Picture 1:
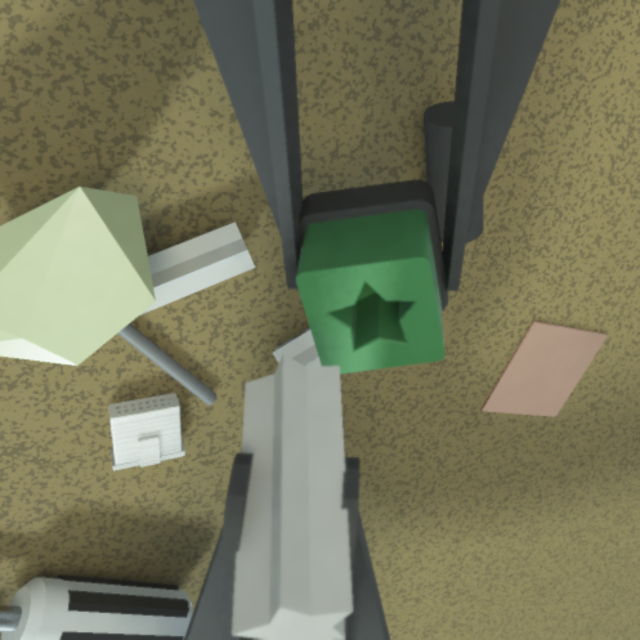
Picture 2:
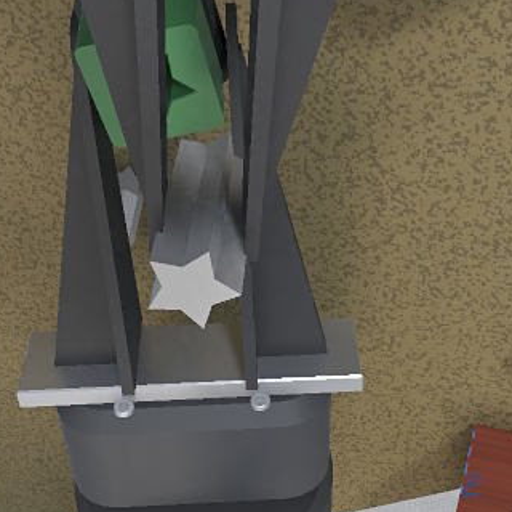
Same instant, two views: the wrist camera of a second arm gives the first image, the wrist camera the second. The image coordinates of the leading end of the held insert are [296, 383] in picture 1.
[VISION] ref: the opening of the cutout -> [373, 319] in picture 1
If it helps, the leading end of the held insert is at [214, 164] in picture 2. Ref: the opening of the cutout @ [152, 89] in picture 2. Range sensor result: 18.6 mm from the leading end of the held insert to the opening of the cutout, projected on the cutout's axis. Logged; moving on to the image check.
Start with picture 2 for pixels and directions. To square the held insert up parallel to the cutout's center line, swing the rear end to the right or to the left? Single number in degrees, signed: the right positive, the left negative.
6.8
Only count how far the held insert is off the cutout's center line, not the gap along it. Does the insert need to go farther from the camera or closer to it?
Closer to the camera, by 1.8 mm.
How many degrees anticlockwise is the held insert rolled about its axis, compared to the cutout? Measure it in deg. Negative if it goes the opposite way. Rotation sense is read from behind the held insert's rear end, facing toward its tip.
0.6
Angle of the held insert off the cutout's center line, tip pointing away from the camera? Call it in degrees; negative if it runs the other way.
9.3
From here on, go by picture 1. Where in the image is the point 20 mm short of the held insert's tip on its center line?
[297, 511]
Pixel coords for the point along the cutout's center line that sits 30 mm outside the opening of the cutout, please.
[367, 458]
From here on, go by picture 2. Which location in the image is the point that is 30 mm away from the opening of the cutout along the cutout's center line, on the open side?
[146, 200]
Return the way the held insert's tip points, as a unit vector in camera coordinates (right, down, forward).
[0.03, -0.58, 0.81]
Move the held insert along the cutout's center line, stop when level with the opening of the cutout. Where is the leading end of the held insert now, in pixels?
[212, 99]
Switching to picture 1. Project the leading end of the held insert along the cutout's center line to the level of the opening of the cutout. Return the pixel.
[309, 304]
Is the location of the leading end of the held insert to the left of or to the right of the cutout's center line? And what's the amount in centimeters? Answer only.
1.09 cm left
